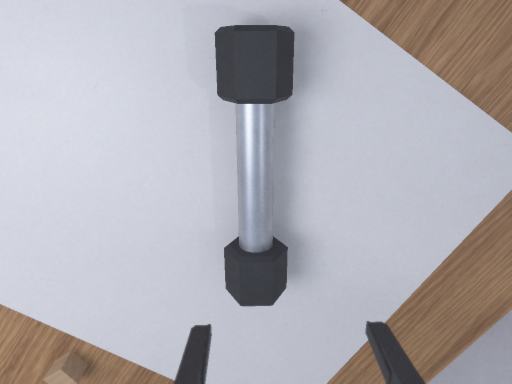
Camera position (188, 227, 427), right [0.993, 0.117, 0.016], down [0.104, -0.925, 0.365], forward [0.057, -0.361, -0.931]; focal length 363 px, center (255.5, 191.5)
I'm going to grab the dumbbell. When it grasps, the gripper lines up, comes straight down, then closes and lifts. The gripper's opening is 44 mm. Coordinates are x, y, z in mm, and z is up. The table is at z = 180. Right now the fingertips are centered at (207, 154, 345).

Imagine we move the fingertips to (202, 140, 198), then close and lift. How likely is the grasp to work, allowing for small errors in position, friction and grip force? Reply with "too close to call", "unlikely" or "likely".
likely

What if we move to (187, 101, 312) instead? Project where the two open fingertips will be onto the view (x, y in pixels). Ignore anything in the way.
(163, 369) and (268, 367)

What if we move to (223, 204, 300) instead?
(280, 130) and (404, 129)
